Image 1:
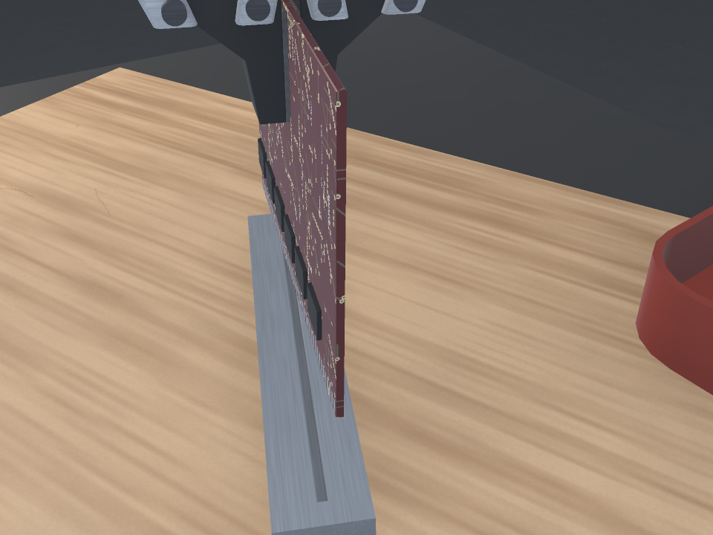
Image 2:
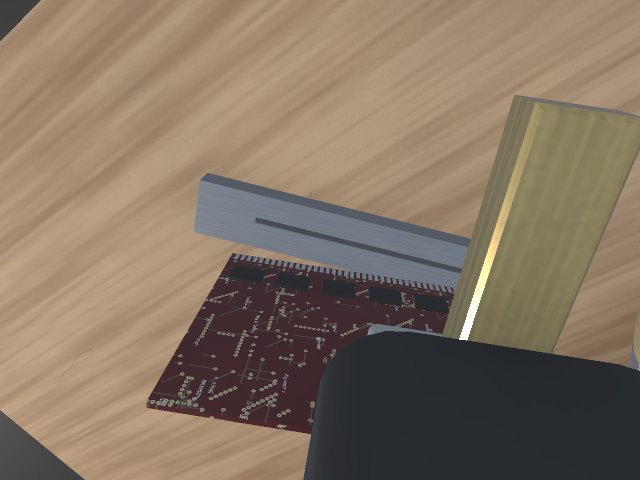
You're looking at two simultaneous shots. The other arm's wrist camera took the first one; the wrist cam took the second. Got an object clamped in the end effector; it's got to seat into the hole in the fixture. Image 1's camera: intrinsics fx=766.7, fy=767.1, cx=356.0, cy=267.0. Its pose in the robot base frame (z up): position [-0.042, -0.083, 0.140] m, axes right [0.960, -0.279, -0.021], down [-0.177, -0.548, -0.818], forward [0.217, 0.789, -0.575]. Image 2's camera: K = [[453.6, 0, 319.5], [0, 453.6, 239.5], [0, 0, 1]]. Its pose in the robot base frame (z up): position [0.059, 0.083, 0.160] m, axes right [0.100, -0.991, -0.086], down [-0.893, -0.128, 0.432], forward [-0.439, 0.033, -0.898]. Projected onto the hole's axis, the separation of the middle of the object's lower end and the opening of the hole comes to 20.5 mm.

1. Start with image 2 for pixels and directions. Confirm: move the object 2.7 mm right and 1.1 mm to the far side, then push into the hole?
Not yet. Roll the object 5.5 degrees clockwise, as seen from its tail end. Then make that move, and guide it straight in.
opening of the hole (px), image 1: (301, 350)
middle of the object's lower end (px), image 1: (295, 279)
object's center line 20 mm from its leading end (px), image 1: (292, 209)
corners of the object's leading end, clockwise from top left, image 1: (264, 191), (269, 191), (340, 408), (333, 410)
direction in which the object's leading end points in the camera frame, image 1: [-0.02, 0.82, 0.57]
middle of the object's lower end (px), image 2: (374, 277)
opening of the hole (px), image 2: (380, 251)
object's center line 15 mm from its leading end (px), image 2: (376, 300)
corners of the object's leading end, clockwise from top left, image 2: (239, 253), (511, 296), (509, 300), (239, 258)
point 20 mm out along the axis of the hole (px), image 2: (383, 278)
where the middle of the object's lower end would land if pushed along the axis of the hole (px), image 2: (373, 249)
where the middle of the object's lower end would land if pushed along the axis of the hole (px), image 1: (300, 343)
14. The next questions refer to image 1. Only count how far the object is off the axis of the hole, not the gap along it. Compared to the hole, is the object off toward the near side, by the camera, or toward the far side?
Toward the far side, 2.9 mm.
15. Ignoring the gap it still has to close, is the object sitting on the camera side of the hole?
No
